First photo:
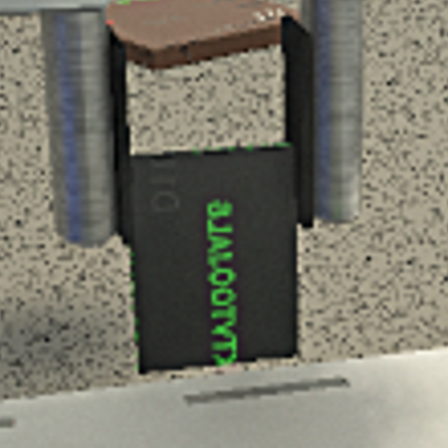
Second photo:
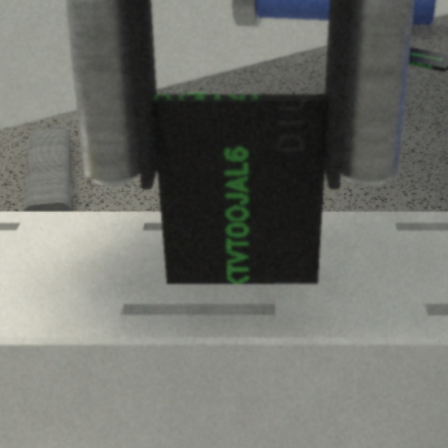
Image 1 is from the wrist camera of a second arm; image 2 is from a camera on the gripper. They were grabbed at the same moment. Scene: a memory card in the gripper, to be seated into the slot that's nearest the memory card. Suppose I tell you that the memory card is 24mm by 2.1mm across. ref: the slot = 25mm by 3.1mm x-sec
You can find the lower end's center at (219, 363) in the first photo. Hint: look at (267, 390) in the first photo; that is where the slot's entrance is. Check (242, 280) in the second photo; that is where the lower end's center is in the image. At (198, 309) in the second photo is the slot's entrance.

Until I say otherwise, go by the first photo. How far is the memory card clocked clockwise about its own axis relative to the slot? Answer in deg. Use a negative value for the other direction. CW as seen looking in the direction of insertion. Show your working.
Across its lower end, its midline runs from (138, 372) to (298, 354)
Matched to the slot, that would run from (138, 372) to (298, 354)
So it's rolled about 0°
Answer: 0
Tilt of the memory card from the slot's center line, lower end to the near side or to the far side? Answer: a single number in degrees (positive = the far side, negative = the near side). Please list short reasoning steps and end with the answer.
If it were straight, the memory card would be seen about 65° from end-on
It's seen about 70° from end-on
Its upper end leans 70 - 65 = 5° to the far side, so its lower end points to the near side
Answer: -5
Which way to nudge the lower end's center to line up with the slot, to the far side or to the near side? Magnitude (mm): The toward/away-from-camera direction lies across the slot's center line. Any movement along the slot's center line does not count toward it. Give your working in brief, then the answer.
The first photo: lower end at (219, 363), slot at (267, 390)
The second photo: lower end at (242, 280), slot at (198, 309)
Let g be the gap along the axis, d the offset away from the first photo's camera, and s the offset to the right in the first photo
s ≈ -6.9 mm
In the first photo it looks 4.0 mm out along the axis: 0.9 g + 0.44 d + 0.01 s = 4.0
In the second photo it looks 4.2 mm out along the axis: 0.81 g - 0.55 d + 0.18 s = 4.2
Solving: g = 5.4 mm, d = -1.9 mm
Answer: Far side, 1.9 mm
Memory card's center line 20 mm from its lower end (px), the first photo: (213, 232)
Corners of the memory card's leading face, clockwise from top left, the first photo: (136, 370), (296, 352), (300, 357), (139, 375)
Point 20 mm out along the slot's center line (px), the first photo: (265, 266)
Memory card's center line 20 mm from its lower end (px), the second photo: (241, 172)
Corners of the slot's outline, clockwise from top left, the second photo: (123, 303), (275, 304), (275, 315), (120, 315)
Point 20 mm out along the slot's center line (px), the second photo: (194, 200)
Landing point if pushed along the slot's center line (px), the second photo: (242, 308)
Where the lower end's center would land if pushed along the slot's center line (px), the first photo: (220, 396)
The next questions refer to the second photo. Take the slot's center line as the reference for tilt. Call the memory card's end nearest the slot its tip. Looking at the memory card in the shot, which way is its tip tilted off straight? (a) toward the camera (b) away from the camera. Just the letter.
b
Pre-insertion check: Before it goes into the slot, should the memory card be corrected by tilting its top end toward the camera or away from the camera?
Its top end should be tilted 5° away from the camera.
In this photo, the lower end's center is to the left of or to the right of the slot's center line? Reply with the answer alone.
Right
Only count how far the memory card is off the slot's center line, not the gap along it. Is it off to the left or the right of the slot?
right
